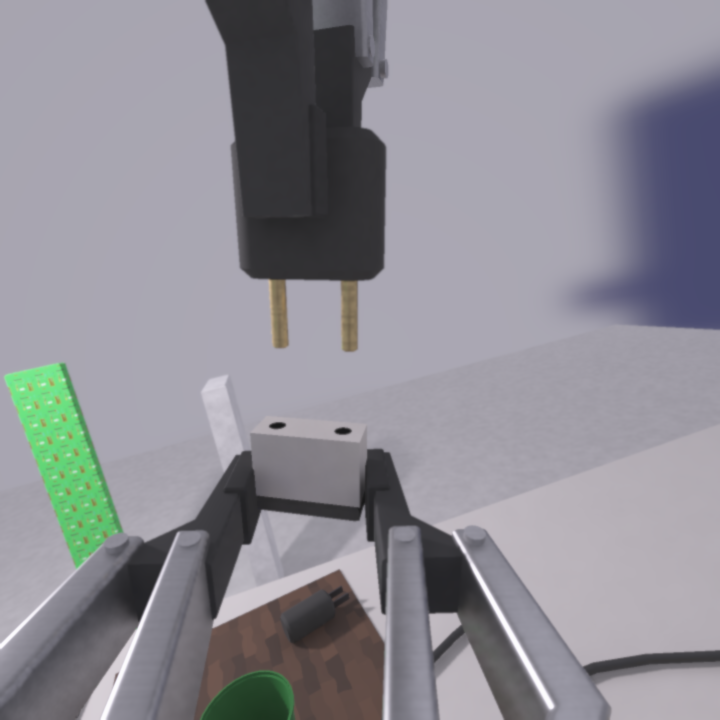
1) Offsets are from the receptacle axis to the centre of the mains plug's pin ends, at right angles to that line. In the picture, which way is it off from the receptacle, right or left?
right
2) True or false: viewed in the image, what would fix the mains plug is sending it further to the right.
False
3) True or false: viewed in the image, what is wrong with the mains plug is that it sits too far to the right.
True
